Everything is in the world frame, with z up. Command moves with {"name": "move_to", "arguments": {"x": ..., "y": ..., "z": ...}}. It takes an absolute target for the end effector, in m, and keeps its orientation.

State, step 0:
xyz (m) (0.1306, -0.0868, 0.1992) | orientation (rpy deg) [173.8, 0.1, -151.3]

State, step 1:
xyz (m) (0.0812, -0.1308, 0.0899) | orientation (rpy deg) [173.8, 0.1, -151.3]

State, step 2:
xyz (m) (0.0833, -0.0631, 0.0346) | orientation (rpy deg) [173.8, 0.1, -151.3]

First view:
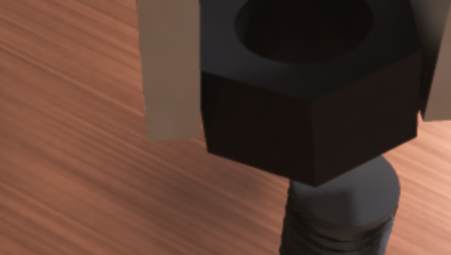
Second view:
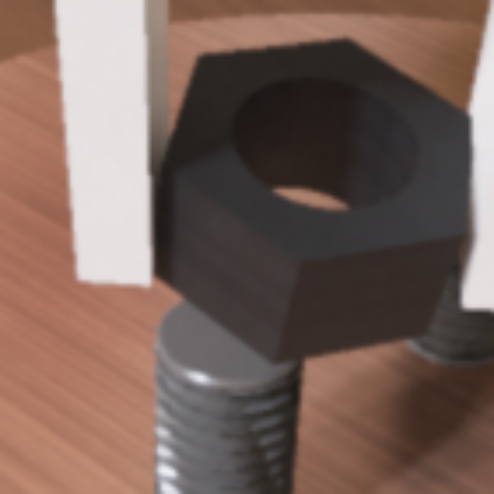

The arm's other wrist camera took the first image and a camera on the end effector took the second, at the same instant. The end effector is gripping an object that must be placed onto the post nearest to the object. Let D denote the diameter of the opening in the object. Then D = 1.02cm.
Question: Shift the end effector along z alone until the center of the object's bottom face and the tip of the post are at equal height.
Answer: {"name": "move_to", "arguments": {"x": 0.0833, "y": -0.0631, "z": 0.0265}}
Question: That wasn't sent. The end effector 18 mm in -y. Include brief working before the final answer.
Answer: Now at (0.0833, -0.0631, 0.0346)
Move by (0.0000, -0.0180, 0.0000)
x: 0.0833 + 0.0000 = 0.0833
y: -0.0631 - 0.0180 = -0.0811
z: 0.0346 + 0.0000 = 0.0346
=> {"name": "move_to", "arguments": {"x": 0.0833, "y": -0.0811, "z": 0.0346}}
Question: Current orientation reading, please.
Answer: [173.8, 0.1, -151.3]
